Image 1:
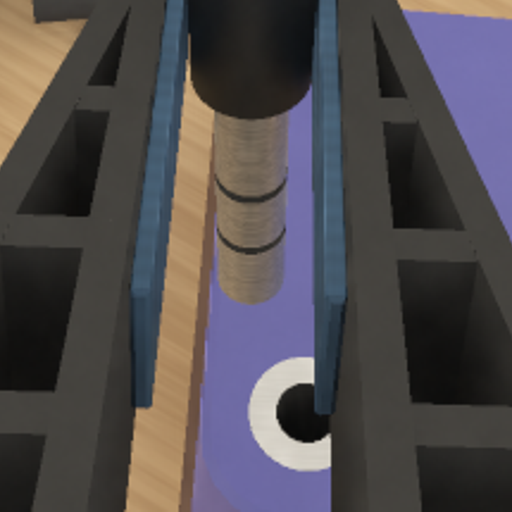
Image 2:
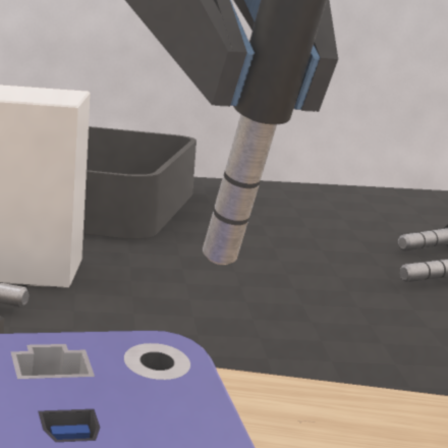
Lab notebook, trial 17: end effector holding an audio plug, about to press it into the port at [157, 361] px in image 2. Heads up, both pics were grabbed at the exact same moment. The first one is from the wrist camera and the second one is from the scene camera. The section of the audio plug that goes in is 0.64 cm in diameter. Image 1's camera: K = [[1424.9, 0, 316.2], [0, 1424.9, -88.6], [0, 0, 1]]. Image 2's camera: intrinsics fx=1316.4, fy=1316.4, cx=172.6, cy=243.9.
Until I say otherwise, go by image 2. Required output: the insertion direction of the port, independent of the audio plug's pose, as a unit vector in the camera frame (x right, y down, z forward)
[-0.12, 0.89, 0.45]
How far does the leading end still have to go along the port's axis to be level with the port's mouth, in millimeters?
23 mm
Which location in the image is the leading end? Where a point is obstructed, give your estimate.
(218, 257)
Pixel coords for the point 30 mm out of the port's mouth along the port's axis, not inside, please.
(177, 217)
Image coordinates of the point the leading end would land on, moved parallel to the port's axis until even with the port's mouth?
(201, 368)
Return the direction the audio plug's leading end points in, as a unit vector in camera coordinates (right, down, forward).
[-0.22, 0.82, 0.52]
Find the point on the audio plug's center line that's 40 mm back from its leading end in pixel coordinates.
(277, 55)
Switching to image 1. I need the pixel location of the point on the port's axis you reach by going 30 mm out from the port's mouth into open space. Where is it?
(338, 282)
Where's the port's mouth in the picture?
(306, 412)
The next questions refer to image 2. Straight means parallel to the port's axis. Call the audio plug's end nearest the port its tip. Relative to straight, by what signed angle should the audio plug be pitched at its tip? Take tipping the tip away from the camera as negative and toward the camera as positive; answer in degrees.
+5°
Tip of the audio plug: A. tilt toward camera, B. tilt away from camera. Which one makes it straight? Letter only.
A
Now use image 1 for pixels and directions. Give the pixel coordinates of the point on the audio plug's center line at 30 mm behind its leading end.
(251, 72)
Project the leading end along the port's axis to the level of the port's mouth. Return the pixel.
(236, 382)
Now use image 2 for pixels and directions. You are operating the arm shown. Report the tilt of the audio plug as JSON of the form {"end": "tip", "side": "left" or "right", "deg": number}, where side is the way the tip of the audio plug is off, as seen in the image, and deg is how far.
{"end": "tip", "side": "left", "deg": 6}
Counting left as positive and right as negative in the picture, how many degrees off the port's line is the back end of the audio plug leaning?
-6°
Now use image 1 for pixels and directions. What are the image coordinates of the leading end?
(251, 281)
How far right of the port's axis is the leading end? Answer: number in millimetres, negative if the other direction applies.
-8
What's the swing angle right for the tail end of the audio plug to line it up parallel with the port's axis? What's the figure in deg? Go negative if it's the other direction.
5
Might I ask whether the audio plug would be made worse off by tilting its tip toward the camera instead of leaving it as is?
Yes
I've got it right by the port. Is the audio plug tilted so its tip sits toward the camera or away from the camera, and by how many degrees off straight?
Tip toward the camera, 6°
